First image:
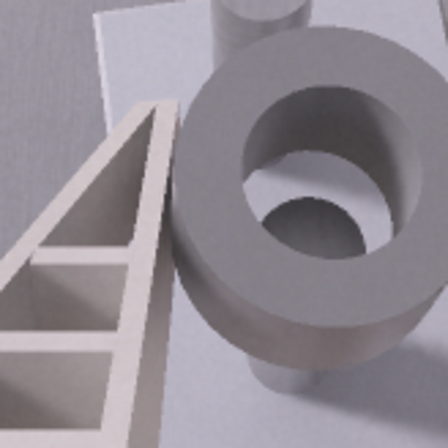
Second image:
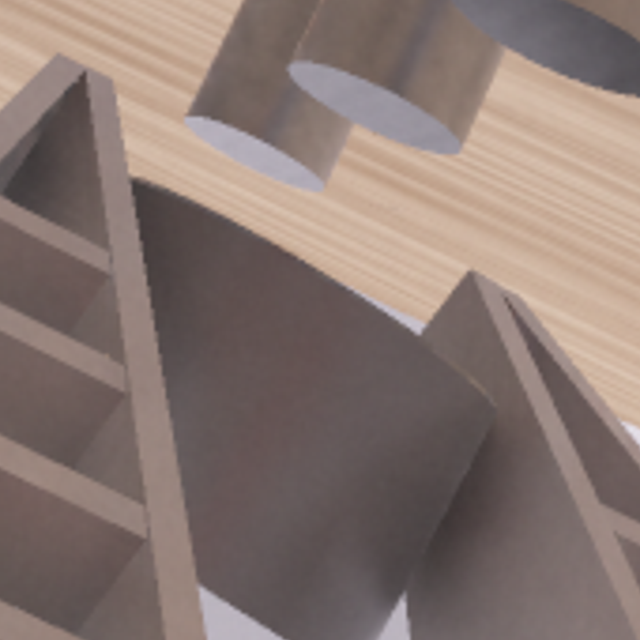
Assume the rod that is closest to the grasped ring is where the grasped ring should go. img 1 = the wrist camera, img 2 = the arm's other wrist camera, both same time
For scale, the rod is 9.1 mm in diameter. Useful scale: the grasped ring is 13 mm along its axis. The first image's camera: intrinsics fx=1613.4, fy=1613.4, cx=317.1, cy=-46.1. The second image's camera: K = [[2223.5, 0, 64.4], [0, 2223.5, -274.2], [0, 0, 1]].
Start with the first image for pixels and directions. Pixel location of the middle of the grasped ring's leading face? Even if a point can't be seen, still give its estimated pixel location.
(311, 228)
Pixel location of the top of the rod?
(308, 253)
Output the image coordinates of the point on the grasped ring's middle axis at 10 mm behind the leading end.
(326, 186)
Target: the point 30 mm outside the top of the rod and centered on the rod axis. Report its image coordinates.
(330, 145)
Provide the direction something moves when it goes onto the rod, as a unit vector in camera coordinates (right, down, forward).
[-0.05, 0.39, 0.92]
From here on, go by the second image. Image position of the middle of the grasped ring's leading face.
(297, 289)
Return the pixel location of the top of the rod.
(374, 108)
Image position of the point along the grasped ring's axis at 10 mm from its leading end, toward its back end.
(189, 482)
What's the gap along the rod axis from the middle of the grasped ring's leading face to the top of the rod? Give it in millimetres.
9.4 mm
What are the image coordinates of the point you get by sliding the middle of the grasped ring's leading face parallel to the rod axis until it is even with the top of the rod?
(380, 111)
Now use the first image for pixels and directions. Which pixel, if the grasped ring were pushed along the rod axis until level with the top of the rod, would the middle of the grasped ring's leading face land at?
(305, 256)
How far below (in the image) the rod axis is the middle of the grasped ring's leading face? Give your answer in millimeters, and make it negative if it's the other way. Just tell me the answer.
0.3
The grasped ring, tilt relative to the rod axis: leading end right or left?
Left
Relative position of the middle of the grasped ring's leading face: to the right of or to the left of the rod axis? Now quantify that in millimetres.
Left, 0.2 mm
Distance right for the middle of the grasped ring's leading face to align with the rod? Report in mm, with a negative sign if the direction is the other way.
0.2
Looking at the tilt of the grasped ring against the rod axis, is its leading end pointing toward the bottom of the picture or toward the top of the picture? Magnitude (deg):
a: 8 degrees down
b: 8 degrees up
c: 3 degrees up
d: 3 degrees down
d
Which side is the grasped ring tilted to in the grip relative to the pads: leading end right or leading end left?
Left
